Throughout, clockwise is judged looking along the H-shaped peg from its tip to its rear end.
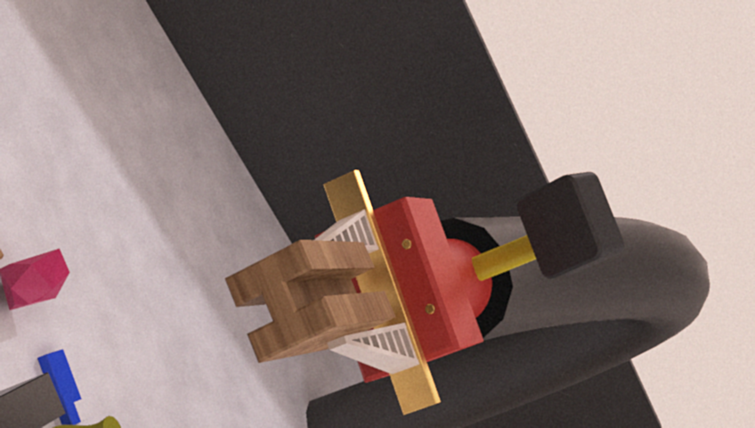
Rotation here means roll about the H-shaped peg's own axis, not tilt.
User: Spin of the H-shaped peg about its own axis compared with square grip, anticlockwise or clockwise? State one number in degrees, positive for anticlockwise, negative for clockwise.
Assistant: 4
